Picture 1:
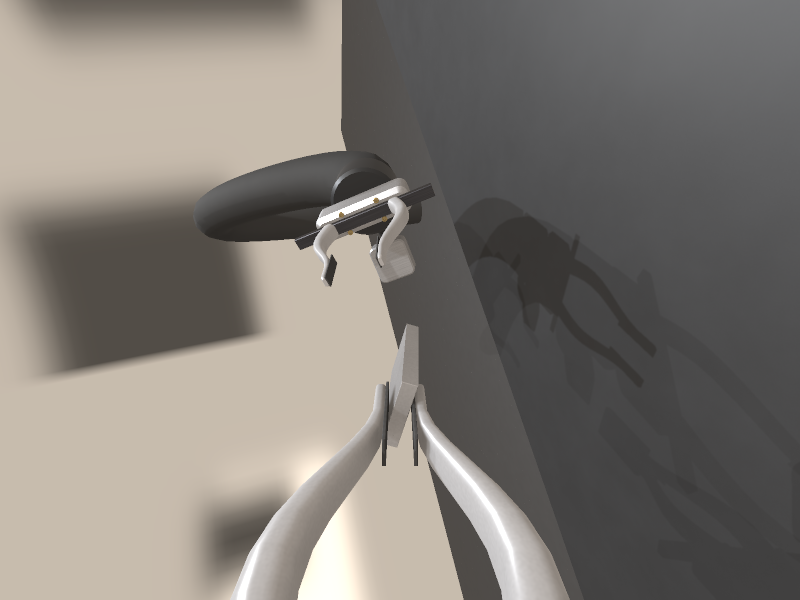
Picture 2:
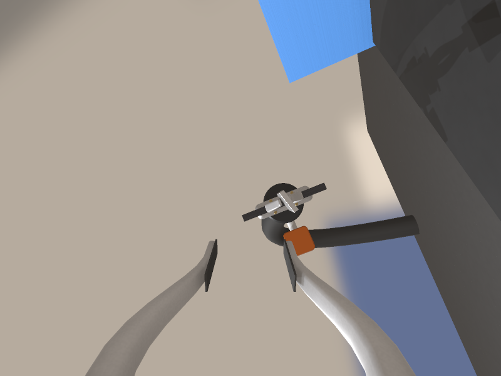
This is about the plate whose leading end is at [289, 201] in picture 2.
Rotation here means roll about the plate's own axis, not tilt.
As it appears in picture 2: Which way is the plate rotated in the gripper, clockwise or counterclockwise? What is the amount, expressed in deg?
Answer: 16° counterclockwise
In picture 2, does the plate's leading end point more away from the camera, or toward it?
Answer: Toward
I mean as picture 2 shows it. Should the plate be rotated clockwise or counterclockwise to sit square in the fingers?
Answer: Clockwise
